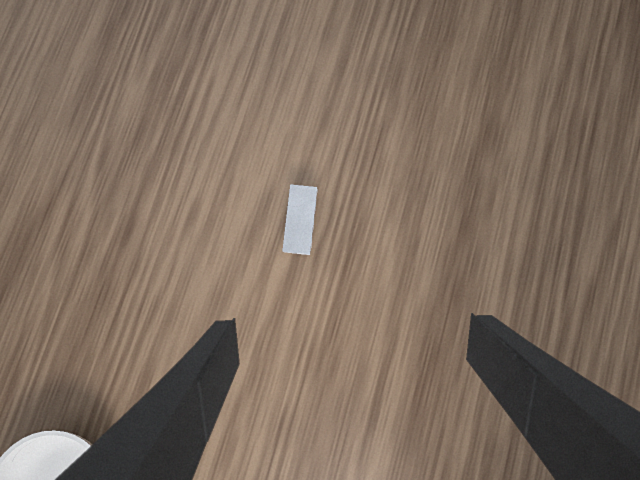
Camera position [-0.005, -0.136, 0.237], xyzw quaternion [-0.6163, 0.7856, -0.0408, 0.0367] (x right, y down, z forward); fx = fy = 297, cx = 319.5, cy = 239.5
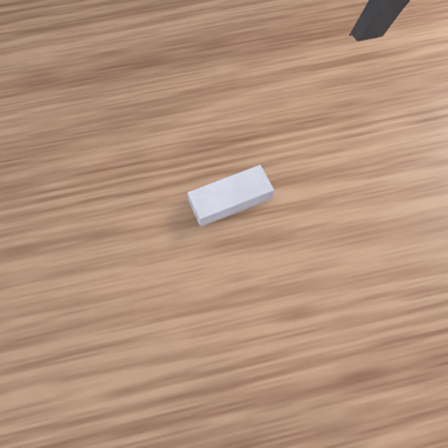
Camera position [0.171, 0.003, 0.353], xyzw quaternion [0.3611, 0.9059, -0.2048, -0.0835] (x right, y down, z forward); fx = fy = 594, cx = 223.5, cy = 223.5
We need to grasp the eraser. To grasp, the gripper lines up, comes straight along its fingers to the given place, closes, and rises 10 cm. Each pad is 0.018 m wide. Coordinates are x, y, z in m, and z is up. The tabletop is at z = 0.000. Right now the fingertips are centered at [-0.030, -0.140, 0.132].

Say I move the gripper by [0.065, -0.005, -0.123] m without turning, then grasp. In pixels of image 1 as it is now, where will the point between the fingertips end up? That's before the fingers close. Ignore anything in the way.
[322, 218]

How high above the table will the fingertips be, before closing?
0.009 m

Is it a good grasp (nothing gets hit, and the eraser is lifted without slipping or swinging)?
Yes.
